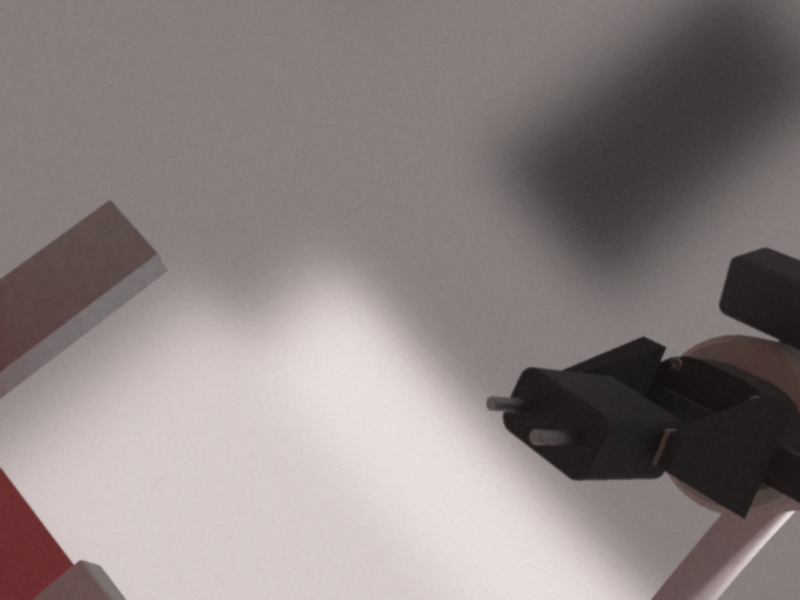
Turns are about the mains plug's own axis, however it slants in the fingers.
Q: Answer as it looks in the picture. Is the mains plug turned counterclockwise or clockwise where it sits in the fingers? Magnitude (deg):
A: clockwise, 4°
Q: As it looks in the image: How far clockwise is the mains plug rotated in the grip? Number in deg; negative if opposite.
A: +4
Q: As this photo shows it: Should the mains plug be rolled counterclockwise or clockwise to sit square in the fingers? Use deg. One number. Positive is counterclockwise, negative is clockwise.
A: +4
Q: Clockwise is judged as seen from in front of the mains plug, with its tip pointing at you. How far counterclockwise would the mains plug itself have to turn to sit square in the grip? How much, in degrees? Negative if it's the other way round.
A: +4
